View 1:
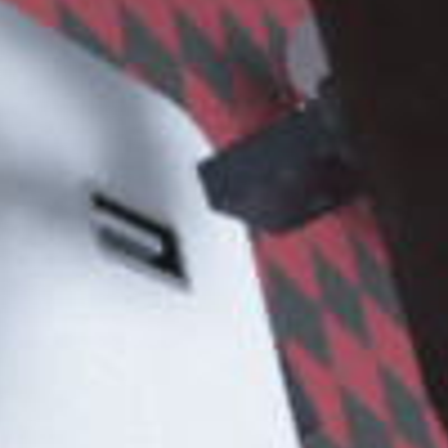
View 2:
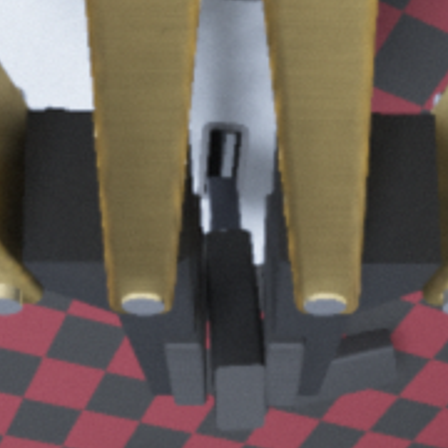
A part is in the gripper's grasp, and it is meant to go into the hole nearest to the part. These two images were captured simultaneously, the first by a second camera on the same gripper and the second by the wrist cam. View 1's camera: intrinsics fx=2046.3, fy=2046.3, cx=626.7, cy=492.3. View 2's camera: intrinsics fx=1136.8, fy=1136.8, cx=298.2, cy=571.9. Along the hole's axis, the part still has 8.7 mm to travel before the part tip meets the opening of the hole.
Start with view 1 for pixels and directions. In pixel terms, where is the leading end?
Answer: (236, 202)
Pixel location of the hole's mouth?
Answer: (139, 237)
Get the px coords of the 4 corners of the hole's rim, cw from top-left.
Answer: (88, 188), (173, 230), (186, 283), (101, 245)
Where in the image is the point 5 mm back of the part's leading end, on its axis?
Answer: (288, 176)
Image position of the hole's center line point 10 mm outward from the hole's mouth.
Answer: (242, 192)
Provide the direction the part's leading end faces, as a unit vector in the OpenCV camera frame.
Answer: [-0.89, 0.39, 0.26]
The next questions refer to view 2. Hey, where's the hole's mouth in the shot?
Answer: (222, 163)
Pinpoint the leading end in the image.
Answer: (222, 207)
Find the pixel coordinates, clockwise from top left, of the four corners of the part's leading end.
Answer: (206, 176), (236, 175), (237, 237), (208, 238)
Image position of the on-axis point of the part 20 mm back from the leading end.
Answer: (231, 303)
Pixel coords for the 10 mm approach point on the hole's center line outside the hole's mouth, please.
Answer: (222, 207)
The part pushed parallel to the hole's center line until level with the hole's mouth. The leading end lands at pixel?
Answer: (222, 170)
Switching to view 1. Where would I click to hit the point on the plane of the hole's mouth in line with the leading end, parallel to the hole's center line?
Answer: (147, 241)
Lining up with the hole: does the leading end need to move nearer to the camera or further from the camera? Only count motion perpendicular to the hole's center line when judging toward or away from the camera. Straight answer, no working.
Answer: nearer
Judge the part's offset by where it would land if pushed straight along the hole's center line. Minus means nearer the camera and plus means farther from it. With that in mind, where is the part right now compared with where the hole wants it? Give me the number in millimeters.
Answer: +1.1 mm
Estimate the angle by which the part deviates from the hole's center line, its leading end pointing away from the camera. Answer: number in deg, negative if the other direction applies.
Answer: -2
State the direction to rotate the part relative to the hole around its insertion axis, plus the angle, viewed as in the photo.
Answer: clockwise, 6°
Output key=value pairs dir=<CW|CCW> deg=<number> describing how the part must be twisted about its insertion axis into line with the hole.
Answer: dir=CW deg=6
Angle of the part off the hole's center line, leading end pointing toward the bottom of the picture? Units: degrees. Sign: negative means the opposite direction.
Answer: 3
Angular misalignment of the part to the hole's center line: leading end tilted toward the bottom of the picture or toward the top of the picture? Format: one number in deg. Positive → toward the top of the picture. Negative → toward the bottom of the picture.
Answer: -3
